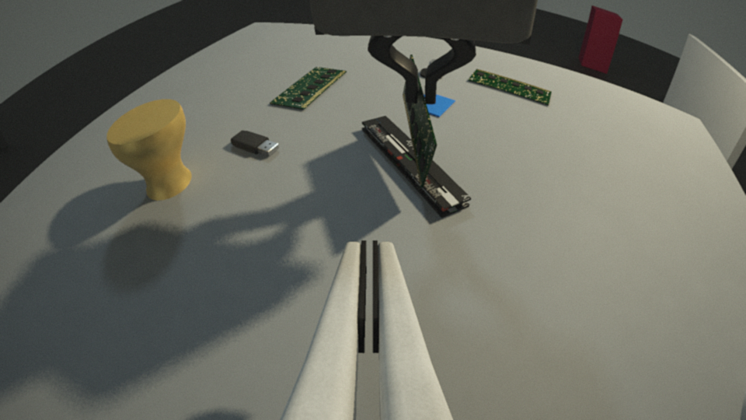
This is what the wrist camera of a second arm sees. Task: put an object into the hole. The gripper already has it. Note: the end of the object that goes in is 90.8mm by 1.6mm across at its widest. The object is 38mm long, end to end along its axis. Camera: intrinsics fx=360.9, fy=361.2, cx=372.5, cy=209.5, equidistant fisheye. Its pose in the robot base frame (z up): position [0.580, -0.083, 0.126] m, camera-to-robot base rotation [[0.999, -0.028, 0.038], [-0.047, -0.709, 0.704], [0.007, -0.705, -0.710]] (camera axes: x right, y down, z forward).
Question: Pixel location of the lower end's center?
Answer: (411, 136)
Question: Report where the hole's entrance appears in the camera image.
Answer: (408, 154)
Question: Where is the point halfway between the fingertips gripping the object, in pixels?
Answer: (421, 99)
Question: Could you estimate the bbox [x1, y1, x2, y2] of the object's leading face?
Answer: [402, 97, 422, 185]
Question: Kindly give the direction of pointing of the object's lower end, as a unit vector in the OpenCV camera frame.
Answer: [-0.09, 0.56, 0.83]
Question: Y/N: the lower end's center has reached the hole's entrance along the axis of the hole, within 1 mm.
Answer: no
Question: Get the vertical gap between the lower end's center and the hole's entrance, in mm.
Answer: 13.5
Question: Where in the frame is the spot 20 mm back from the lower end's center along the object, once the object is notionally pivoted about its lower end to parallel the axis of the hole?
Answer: (413, 111)
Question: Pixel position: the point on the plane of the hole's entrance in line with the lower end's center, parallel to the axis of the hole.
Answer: (410, 151)
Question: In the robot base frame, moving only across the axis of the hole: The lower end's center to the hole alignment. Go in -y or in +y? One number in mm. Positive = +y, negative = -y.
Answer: -3.1
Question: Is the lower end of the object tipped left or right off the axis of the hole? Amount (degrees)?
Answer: 6 degrees left
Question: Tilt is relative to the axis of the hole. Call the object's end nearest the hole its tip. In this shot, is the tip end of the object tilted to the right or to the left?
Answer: It's tilted to the left.
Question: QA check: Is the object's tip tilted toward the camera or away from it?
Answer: The tip is tilted 10° away from the camera.
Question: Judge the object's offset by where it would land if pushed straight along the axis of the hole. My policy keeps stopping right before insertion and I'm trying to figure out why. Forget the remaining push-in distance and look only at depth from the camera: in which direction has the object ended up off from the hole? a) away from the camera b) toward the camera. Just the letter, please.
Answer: a
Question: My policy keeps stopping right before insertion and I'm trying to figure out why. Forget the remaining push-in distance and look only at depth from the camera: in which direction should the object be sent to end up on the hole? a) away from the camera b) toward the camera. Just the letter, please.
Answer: b
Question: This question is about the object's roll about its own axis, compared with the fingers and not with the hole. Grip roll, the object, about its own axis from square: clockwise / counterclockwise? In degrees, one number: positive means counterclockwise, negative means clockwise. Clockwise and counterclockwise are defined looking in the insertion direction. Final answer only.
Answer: 12
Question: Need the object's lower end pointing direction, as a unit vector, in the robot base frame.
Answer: [-0.08, 0.19, -0.98]
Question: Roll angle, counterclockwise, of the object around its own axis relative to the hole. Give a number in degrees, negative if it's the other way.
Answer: -23
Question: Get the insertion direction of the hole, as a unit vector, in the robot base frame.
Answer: [0.00, 0.00, -1.00]
